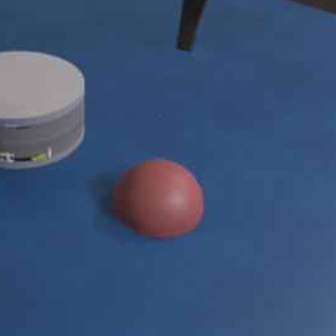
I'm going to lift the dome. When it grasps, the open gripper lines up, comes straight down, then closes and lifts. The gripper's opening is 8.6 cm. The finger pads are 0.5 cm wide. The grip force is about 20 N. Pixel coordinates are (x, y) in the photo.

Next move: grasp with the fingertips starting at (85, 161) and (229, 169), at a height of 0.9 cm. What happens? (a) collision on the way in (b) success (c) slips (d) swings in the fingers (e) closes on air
c
